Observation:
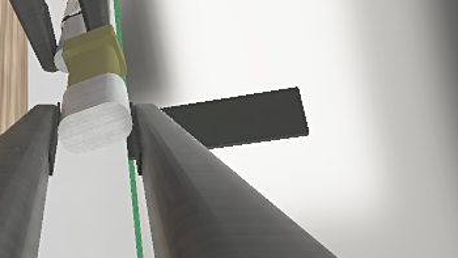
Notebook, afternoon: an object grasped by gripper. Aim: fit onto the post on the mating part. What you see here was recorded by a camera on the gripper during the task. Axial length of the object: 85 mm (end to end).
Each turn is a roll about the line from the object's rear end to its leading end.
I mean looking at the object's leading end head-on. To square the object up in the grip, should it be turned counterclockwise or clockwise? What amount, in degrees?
20.1 deg counterclockwise
